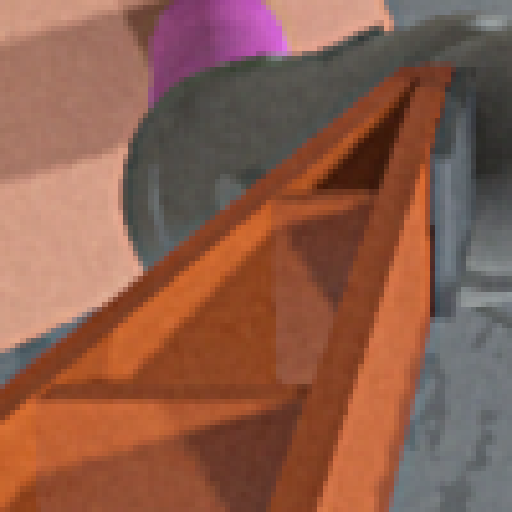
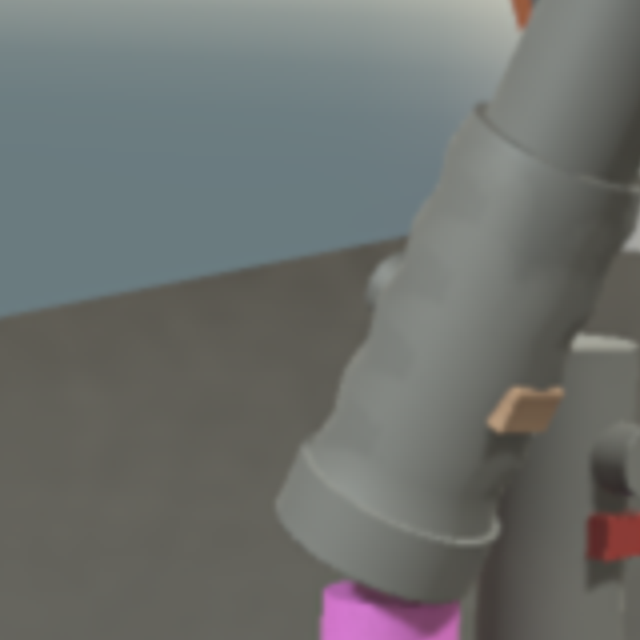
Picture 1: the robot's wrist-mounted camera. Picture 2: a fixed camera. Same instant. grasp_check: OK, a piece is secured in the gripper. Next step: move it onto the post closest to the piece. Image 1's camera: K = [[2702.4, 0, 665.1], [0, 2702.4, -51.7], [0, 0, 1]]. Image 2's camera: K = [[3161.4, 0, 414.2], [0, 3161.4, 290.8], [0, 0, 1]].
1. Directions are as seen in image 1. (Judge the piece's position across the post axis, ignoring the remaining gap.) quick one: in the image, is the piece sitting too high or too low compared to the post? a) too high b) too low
b
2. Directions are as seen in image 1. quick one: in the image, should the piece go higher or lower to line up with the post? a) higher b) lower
a
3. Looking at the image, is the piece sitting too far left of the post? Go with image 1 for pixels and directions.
No
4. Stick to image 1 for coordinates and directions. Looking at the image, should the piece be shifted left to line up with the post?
Yes
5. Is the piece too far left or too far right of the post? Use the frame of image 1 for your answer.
right
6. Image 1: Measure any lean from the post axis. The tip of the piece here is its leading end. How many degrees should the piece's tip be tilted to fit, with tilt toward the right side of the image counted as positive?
20°
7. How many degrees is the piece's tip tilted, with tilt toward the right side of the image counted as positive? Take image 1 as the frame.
-20°
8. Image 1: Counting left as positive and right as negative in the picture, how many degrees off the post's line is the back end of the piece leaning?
-20°
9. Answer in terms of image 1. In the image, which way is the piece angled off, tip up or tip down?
Tip down
